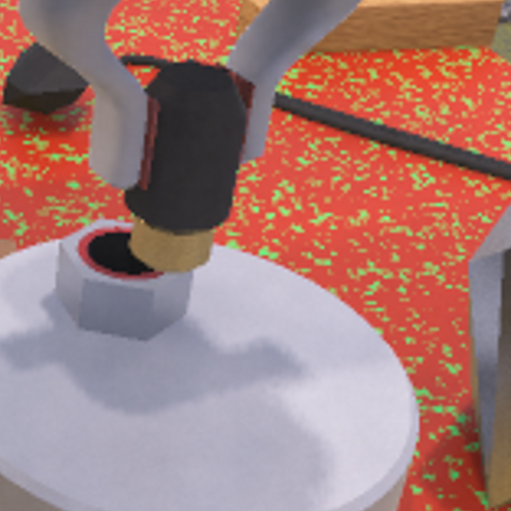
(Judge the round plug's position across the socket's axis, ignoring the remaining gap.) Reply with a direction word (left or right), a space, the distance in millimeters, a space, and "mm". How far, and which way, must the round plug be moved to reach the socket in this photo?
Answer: left 9.4 mm
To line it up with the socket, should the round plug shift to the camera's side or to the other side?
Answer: the other side
